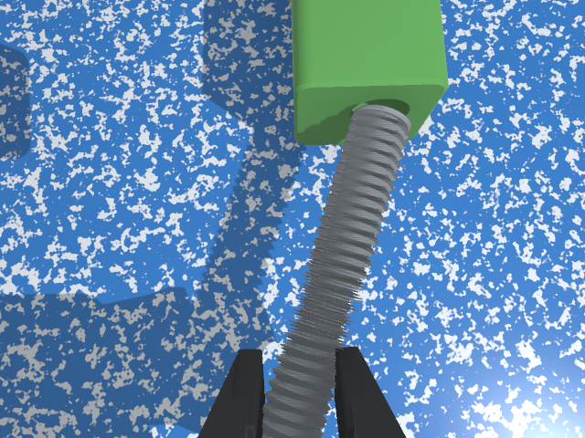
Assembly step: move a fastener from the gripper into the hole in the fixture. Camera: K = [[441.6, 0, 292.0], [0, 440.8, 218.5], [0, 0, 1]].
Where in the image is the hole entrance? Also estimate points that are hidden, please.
[379, 112]
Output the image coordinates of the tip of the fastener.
[382, 118]
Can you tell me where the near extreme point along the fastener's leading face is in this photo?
[382, 105]
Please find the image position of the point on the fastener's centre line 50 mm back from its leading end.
[338, 263]
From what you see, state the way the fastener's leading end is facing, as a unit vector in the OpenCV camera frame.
[0.30, -0.94, 0.18]
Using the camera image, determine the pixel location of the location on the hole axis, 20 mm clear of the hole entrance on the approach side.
[383, 168]
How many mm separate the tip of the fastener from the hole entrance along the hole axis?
4.2 mm
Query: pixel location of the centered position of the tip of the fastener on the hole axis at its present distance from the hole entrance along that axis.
[380, 124]
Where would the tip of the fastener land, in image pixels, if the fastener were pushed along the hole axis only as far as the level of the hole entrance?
[381, 106]
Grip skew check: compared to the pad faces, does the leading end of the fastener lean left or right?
right
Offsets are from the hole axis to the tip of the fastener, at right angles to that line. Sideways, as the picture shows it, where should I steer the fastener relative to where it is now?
Further left
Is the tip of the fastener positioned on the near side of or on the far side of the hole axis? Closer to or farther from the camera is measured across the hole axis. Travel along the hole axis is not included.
near side
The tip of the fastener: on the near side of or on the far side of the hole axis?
near side
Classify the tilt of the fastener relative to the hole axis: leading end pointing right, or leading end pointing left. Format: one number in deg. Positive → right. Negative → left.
19
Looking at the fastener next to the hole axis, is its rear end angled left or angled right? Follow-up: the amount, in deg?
left, 19°
